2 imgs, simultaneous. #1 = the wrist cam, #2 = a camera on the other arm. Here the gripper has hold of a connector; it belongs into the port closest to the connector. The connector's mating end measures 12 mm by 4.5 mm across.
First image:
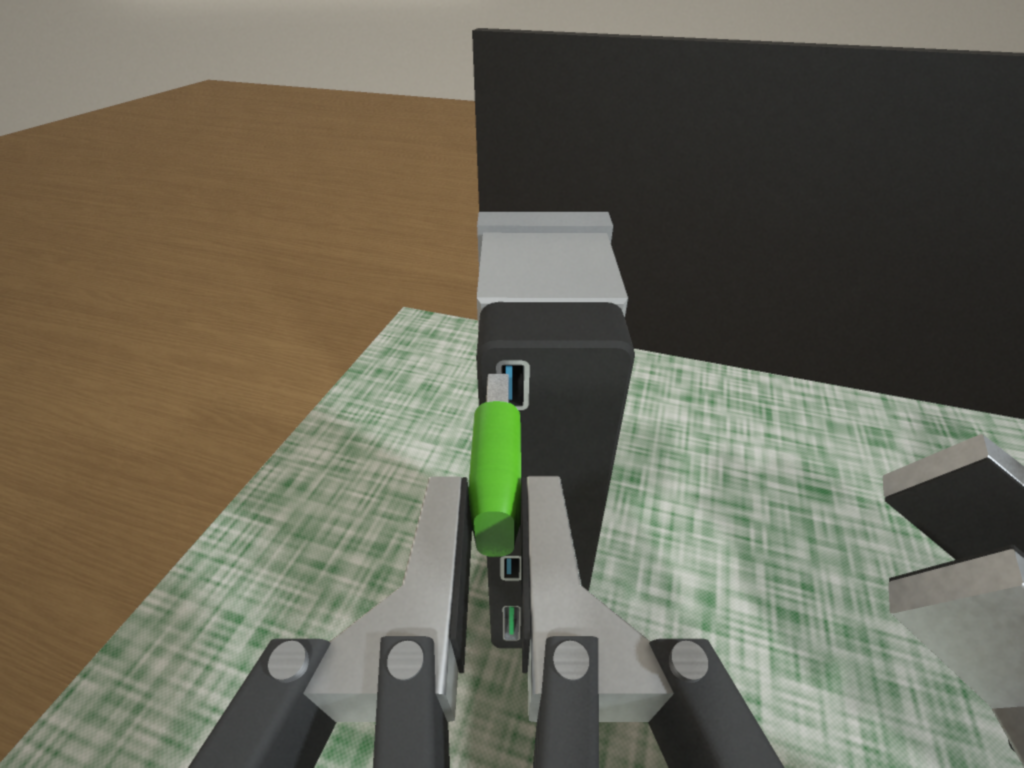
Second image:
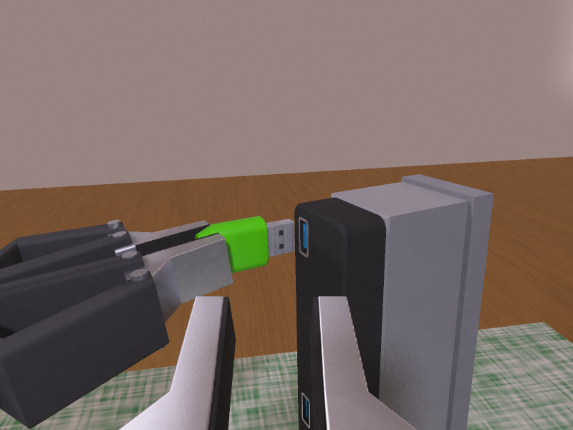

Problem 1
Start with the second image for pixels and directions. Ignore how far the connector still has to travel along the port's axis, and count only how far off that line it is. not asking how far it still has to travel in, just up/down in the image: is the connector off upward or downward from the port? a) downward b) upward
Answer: b

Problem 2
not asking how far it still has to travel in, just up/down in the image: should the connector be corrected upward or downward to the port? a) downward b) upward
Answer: a

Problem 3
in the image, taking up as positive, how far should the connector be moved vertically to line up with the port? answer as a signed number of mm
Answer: -2 mm

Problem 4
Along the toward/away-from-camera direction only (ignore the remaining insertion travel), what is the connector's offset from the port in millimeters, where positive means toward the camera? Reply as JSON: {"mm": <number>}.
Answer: {"mm": -3}

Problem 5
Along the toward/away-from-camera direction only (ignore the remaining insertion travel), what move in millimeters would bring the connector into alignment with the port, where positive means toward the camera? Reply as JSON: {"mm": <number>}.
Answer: {"mm": 3}
